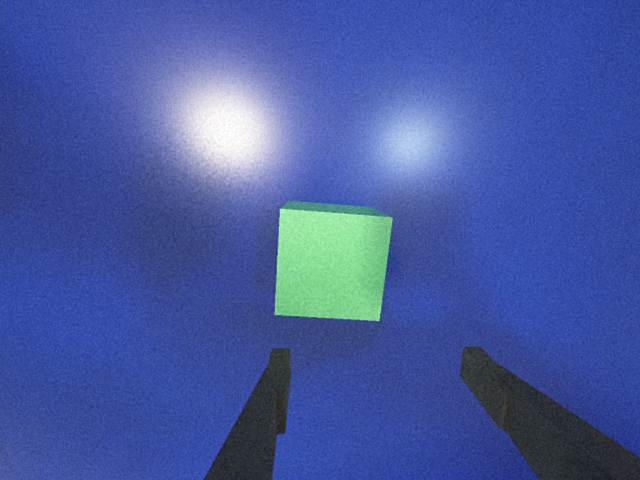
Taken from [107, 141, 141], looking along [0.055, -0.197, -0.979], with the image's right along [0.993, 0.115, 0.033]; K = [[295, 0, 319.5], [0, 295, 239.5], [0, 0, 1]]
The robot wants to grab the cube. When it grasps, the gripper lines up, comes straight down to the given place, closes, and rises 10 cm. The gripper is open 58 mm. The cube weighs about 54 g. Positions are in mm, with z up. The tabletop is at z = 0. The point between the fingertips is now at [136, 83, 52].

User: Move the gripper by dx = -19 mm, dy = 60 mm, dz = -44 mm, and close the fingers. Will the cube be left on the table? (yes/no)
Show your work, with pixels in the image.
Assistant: Open fingertips: [267, 176] and [398, 178]
Their height above the table: 7 mm
Way in: clear.
Between the pads: nothing. They close 6 mm to the side of it.
Answer: yes

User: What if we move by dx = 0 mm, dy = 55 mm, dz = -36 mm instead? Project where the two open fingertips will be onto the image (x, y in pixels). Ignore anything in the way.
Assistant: [308, 194] and [445, 195]

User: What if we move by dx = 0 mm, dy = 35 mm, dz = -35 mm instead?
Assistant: [303, 240] and [437, 240]

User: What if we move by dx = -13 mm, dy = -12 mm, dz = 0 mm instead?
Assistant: [250, 391] and [418, 389]

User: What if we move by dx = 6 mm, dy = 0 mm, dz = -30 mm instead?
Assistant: [308, 321] and [439, 320]

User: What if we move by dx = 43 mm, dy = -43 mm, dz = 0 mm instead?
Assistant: [396, 475] and [547, 472]

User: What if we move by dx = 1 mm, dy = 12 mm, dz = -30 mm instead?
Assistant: [300, 295] and [434, 295]
